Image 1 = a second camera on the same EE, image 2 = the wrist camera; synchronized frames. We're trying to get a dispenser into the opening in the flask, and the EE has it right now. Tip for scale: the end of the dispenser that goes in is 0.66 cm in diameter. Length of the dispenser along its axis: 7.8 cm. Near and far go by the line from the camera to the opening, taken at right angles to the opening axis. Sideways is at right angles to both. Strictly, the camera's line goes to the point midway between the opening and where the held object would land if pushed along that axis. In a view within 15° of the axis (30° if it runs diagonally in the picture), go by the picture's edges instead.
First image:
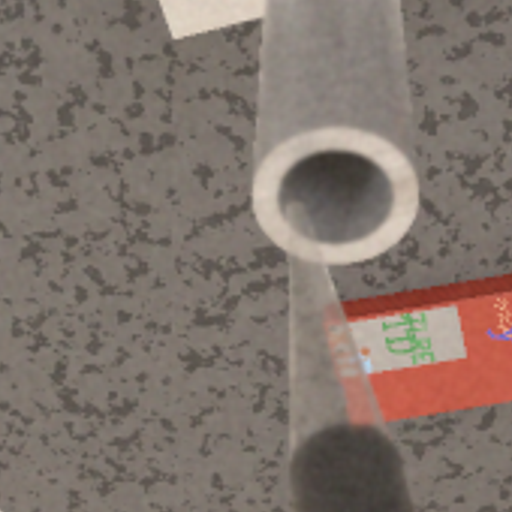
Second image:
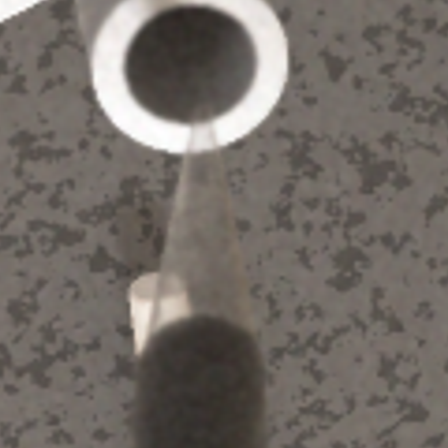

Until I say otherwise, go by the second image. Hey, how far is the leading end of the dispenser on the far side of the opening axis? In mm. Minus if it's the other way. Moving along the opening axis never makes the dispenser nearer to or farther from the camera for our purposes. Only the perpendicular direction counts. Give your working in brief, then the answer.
The second image: tip at (202, 113), opening at (190, 65)
The first image: tip at (295, 207), opening at (335, 197)
Let g be the gap along the axis, d the offset away from the second image's camera, and s the offset to the right in the second image
s ≈ -0.2 mm
In the second image it looks 3.5 mm out along the axis: 0.46 g + 0.89 d = 3.5
In the first image it looks 0.7 mm out along the axis: 0.57 g + 0.07 d + 0.82 s = 0.7
Solving: g = 1.1 mm, d = 3.4 mm
Final answer: 3.4
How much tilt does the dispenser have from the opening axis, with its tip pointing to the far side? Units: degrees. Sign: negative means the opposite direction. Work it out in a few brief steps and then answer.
If it were straight, the dispenser would be seen about 29° from end-on
It's seen about 23° from end-on
Its tail end leans 29 - 23 = 6° to the near side, so its tip points to the far side
Final answer: 6
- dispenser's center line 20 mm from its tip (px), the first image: (319, 336)
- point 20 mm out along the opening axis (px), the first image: (338, 354)
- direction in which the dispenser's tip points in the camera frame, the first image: [-0.14, -0.35, 0.93]
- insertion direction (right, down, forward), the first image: [-0.04, -0.47, 0.88]
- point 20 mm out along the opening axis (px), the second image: (236, 206)
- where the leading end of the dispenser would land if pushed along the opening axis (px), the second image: (200, 105)
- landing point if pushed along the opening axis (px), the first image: (295, 199)
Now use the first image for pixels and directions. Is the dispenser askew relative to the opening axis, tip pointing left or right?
left
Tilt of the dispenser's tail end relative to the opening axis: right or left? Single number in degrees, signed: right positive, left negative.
5
